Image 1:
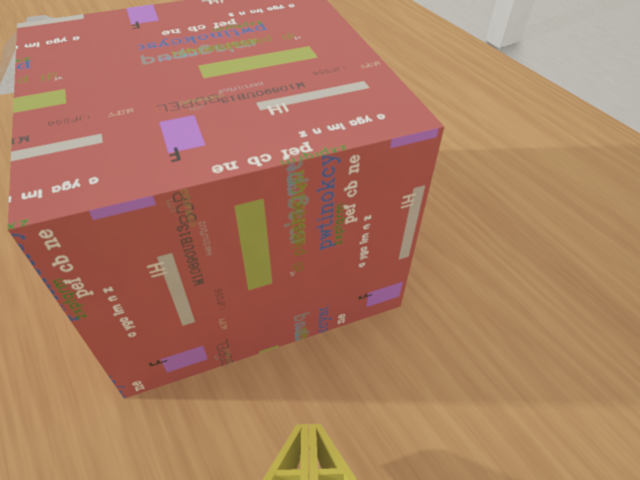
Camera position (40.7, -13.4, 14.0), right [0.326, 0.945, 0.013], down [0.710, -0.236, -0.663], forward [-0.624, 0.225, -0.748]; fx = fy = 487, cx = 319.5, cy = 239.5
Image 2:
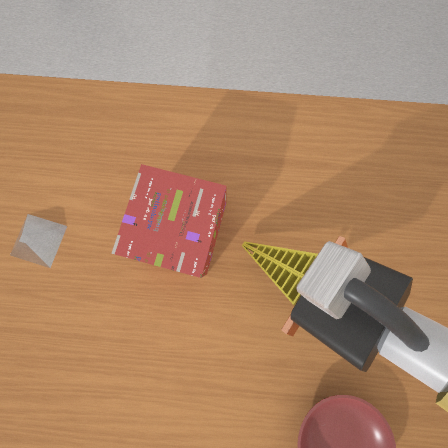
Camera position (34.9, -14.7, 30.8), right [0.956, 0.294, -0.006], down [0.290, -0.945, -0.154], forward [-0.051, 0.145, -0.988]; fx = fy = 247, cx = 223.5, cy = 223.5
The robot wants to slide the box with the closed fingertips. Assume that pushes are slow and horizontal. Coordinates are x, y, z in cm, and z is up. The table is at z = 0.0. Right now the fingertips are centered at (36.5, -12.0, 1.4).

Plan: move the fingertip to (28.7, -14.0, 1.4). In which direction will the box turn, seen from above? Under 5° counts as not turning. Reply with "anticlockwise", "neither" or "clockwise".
clockwise
